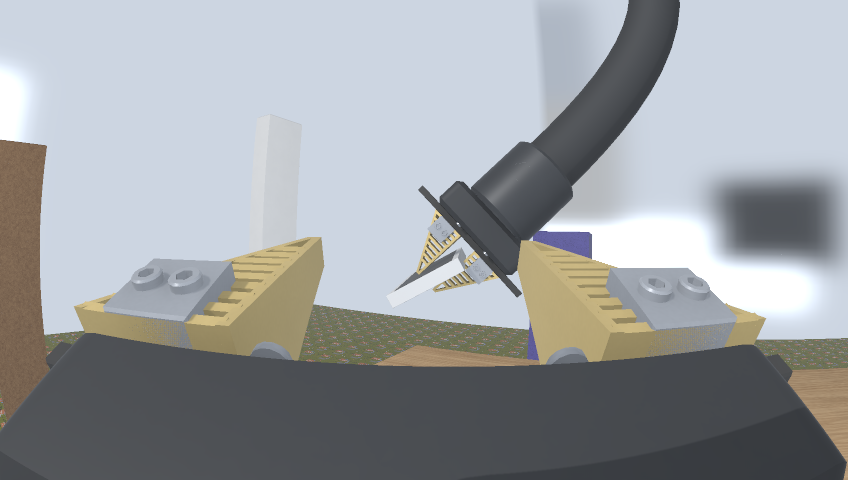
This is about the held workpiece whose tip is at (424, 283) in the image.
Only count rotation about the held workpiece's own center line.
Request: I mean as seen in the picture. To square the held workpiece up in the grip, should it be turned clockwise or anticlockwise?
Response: anticlockwise
